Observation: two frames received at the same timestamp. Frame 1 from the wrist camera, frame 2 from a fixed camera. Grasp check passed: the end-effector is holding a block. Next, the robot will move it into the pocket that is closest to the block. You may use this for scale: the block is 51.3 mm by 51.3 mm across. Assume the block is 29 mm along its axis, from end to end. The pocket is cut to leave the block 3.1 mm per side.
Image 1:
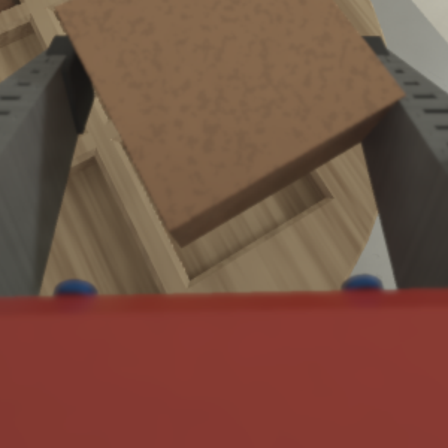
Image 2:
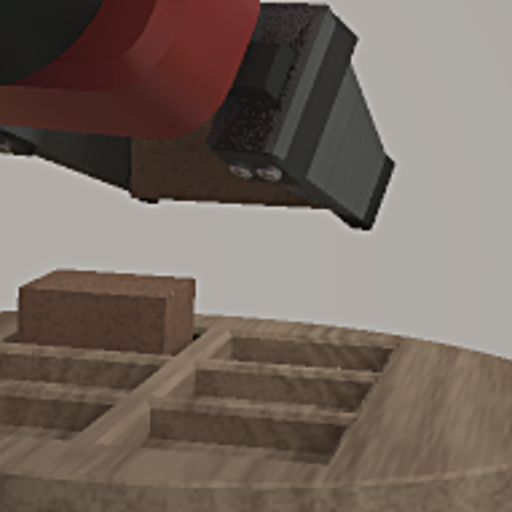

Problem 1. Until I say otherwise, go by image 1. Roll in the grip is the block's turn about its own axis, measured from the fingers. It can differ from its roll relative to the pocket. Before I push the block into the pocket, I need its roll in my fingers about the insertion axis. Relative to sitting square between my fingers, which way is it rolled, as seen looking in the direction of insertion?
Counterclockwise
